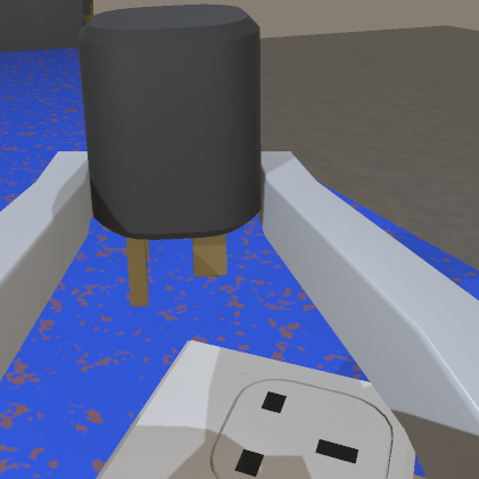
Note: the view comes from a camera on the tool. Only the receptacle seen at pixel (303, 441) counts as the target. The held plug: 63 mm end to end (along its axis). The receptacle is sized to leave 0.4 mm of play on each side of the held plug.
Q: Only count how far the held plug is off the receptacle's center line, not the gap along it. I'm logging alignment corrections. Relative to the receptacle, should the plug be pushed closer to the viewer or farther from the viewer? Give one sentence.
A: It should be pushed closer to the viewer.
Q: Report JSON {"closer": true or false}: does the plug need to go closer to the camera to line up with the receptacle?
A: {"closer": true}
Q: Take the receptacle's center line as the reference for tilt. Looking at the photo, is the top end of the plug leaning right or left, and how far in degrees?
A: Left, 3°
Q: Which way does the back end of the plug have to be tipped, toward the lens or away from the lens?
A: Away from the lens
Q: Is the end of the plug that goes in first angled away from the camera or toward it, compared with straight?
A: away
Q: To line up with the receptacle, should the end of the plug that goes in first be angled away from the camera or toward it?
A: toward
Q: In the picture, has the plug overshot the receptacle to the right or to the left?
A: It has overshot to the left.
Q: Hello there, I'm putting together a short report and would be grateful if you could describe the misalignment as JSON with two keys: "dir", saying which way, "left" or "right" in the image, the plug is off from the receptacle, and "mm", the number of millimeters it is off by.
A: {"dir": "left", "mm": 30.5}
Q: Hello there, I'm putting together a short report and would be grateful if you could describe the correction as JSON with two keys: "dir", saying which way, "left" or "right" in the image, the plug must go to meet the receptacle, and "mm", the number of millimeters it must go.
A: {"dir": "right", "mm": 30.5}
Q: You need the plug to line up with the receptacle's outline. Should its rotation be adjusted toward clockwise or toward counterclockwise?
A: It should be adjusted toward clockwise.
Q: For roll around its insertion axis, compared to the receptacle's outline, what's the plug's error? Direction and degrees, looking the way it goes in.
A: Counterclockwise 23°
